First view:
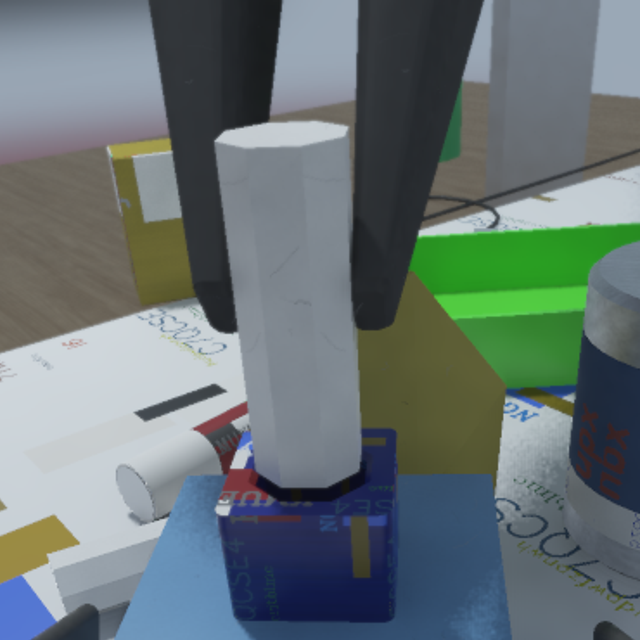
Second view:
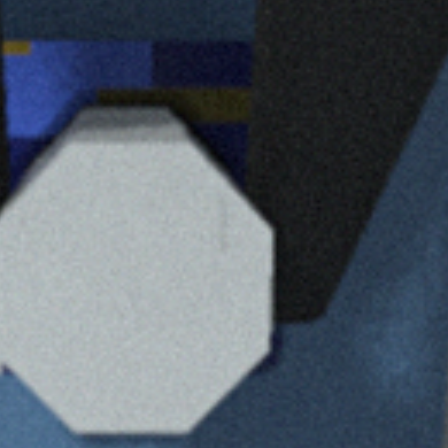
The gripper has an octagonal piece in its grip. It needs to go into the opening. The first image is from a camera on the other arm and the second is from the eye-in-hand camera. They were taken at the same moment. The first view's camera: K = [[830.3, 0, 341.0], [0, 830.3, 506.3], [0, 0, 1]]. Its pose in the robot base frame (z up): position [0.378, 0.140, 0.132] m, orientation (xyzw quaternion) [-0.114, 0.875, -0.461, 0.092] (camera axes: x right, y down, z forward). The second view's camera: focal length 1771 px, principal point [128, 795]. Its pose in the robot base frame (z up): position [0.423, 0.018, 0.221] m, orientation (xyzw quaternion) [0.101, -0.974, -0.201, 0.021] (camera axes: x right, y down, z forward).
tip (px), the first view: [309, 460]
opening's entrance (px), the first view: [311, 468]
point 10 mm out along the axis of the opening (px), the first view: [306, 414]
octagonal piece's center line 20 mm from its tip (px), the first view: [300, 345]
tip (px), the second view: [126, 214]
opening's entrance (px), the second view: [129, 213]
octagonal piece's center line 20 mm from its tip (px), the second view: [127, 239]
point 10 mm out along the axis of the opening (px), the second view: [129, 225]
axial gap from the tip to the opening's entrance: 0.15 cm
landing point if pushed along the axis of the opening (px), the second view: [126, 212]
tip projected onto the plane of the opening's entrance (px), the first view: [310, 468]
